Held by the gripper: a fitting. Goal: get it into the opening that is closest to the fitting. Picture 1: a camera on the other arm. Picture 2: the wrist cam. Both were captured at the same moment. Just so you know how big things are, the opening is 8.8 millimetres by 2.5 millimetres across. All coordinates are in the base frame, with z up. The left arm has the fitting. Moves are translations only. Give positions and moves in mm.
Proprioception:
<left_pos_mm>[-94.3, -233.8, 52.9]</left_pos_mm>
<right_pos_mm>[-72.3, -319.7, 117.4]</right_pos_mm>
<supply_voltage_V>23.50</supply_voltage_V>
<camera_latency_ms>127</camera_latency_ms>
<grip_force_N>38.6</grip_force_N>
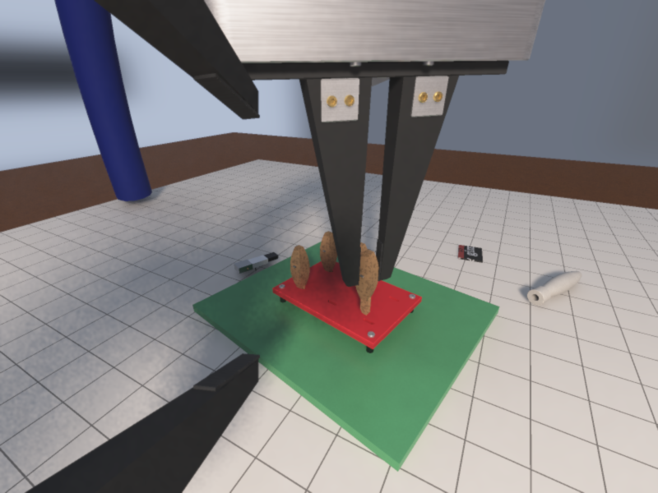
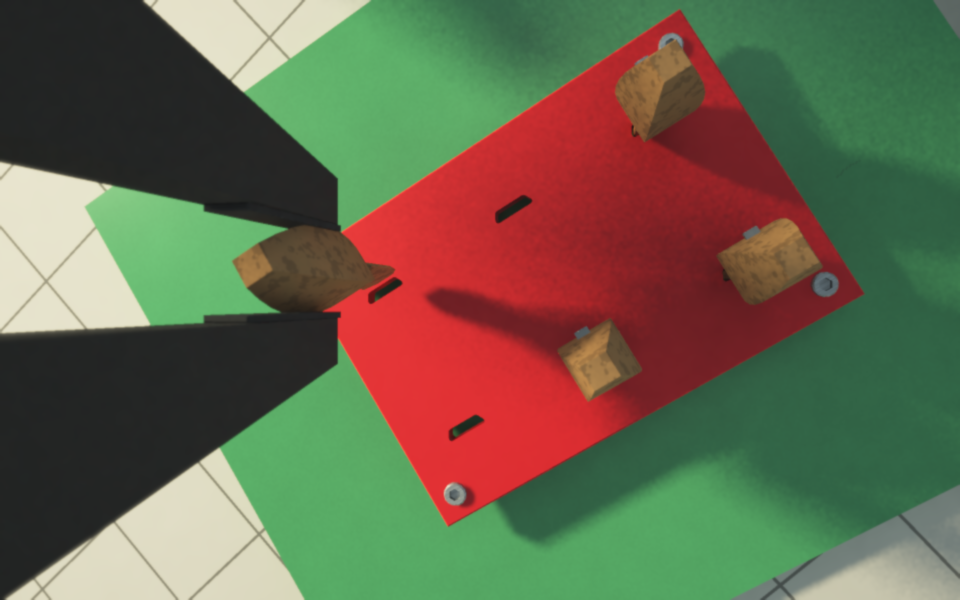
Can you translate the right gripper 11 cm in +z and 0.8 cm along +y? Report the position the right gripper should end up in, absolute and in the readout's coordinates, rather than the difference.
[-72.3, -311.7, 227.4]
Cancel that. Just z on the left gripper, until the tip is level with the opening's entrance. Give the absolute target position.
[-94.3, -233.8, 47.1]
